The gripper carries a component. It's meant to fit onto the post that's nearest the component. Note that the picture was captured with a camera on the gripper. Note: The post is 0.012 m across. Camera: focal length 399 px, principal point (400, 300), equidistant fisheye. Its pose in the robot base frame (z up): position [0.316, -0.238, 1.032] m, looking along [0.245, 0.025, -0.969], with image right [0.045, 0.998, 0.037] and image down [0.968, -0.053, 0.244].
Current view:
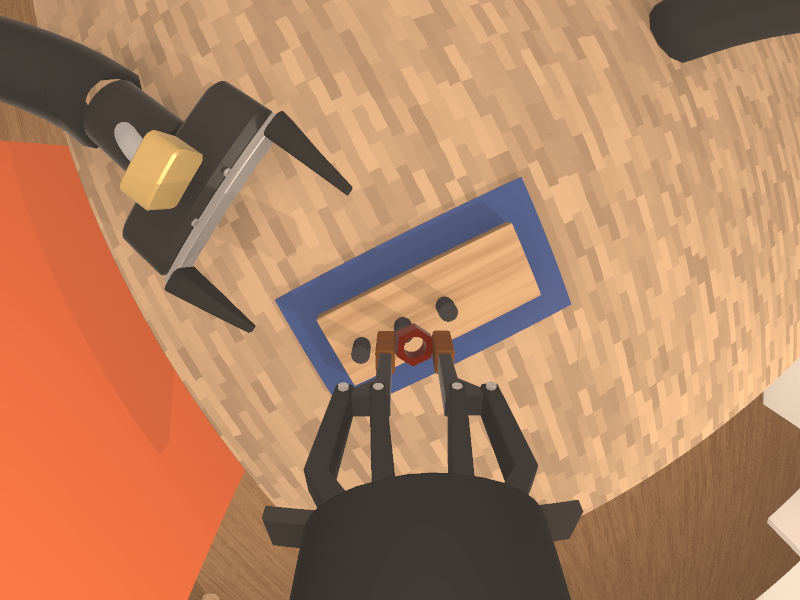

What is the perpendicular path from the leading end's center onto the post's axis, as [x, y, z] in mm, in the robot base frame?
[1.6, -3.7, 0.0]

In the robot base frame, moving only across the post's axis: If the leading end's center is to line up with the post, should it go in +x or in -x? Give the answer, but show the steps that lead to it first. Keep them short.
Move right ≈ -3.9 mm, along [-0.12, 0.99, 0.00]
Move away from the camera ≈ 1.2 mm, along [0.99, 0.12, 0.00]
x: -3.9 × -0.12 + 1.2 × 0.99 = 1.7 mm
Answer: +x

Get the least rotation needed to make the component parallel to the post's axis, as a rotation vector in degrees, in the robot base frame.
[6, 0, 0]

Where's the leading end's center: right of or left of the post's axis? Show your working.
Leading end at (411, 341), post at (404, 334)
Gap along the axis ≈ 17.3 mm
Pushed straight on, it lands at (410, 331)
Its miss has a component of 6.4 px right
Scale that way ≈ 1.65 px/mm
Offset = 6.4 / 1.65 = 3.9 mm
Answer: Right

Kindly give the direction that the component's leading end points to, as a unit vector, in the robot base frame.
[0.01, -0.11, -0.99]

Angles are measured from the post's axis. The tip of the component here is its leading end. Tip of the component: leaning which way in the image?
Left

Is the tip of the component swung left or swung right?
It's swung left.
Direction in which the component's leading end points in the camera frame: [-0.14, -0.23, 0.96]
